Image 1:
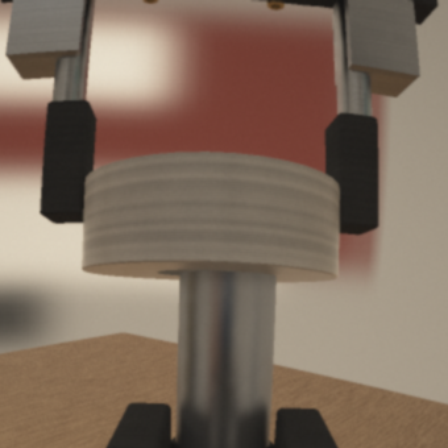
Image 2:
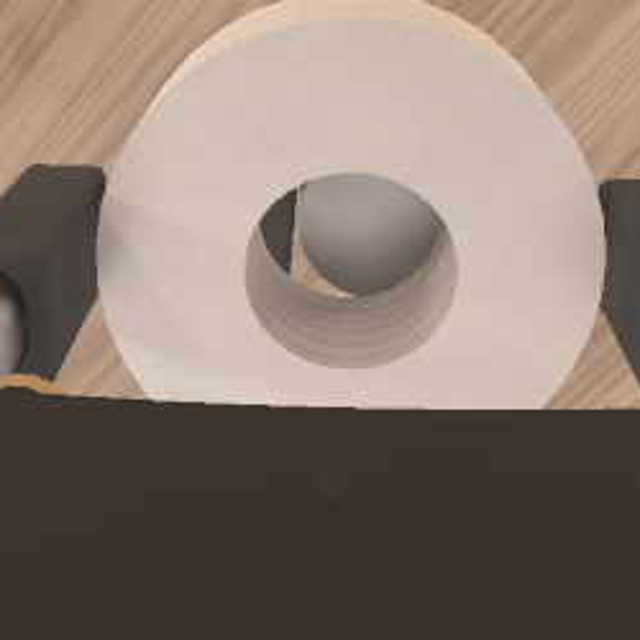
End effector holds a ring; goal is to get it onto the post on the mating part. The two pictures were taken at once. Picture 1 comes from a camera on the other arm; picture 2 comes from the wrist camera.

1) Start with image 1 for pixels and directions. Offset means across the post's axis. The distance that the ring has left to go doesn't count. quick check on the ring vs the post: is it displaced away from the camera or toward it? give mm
away from the camera, 1 mm

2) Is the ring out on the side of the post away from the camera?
Yes

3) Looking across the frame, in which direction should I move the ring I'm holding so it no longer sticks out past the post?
To the right.
